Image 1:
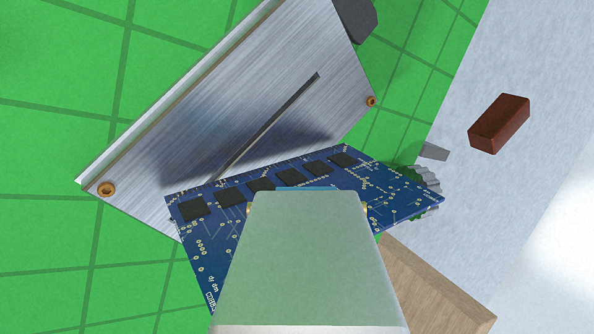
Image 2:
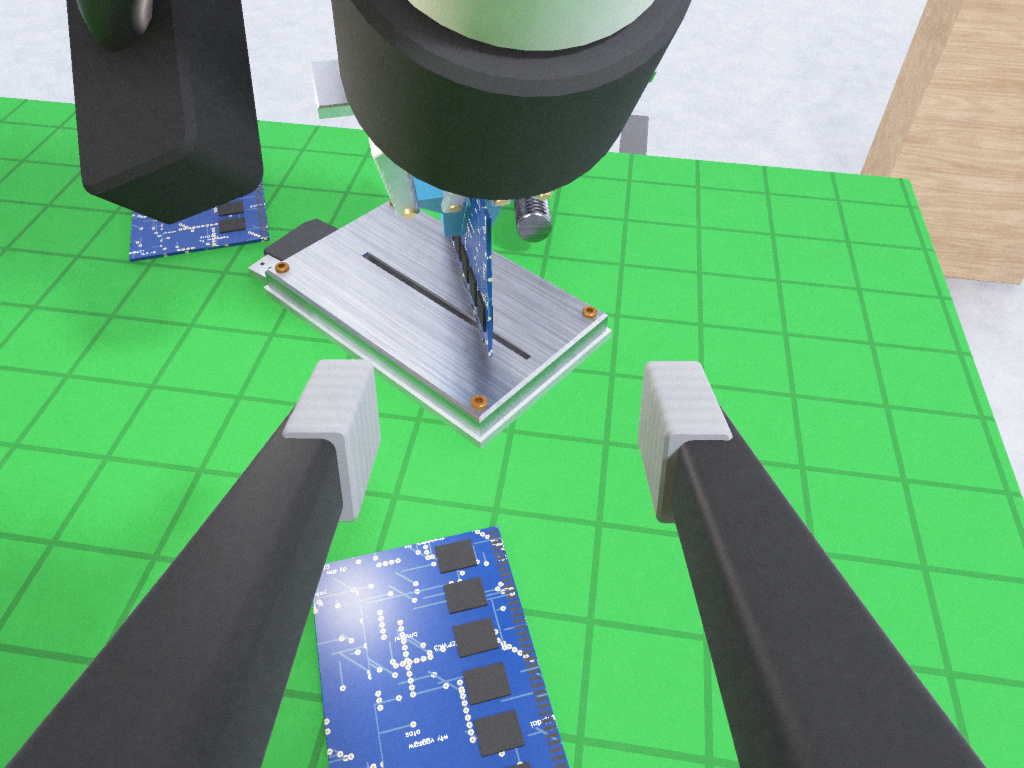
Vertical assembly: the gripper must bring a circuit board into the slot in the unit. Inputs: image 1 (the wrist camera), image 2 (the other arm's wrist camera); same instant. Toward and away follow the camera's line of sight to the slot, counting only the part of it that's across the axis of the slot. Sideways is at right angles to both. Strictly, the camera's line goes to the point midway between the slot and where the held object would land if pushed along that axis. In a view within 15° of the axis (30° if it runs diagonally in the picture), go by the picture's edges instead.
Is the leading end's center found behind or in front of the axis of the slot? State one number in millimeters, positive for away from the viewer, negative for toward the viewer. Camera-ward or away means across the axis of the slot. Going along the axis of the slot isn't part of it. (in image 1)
12.9
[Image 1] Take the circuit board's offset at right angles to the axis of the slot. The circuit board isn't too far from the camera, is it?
Yes, it is.
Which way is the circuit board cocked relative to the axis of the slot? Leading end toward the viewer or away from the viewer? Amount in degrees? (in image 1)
0°
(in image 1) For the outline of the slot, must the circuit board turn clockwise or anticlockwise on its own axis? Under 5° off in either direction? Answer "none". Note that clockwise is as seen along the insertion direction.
Anticlockwise
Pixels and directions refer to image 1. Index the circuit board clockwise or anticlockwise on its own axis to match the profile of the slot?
Anticlockwise
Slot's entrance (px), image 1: [246, 146]
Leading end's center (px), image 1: [266, 167]
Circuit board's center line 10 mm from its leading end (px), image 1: [276, 176]
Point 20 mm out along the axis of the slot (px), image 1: [266, 163]
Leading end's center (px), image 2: [464, 279]
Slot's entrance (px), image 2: [441, 302]
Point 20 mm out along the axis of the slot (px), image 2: [439, 262]
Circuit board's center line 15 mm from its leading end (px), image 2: [463, 250]
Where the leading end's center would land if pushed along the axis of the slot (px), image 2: [464, 287]
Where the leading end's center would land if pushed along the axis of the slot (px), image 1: [262, 163]
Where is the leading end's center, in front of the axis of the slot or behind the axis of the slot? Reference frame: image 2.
Behind
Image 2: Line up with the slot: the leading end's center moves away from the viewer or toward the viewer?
Toward
